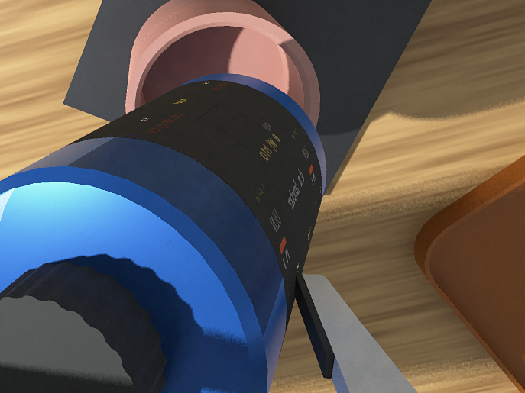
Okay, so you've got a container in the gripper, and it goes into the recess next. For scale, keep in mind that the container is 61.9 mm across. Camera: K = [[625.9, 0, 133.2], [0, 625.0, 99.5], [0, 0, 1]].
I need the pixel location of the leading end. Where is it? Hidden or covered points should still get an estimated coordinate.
[229, 165]

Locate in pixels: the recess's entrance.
[222, 108]

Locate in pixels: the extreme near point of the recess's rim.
[197, 31]

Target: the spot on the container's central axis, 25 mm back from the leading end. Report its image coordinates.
[210, 188]

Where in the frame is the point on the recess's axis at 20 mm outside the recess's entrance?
[228, 126]

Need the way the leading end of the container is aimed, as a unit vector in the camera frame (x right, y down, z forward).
[0.36, -0.18, 0.91]

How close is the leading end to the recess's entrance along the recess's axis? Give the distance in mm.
41.0 mm

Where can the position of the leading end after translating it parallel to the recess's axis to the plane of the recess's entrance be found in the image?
[216, 122]

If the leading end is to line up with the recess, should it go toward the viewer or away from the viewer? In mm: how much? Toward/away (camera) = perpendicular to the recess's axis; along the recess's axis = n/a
4.7 mm toward

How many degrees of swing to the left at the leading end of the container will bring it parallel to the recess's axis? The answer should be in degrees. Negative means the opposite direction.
16.6

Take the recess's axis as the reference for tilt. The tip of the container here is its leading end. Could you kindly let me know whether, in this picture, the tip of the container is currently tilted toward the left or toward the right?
The tip is tilted toward the right.

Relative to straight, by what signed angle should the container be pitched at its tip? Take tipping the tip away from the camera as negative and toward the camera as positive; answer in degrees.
+13.5°

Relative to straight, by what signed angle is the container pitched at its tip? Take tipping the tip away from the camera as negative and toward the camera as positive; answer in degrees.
-13.5°
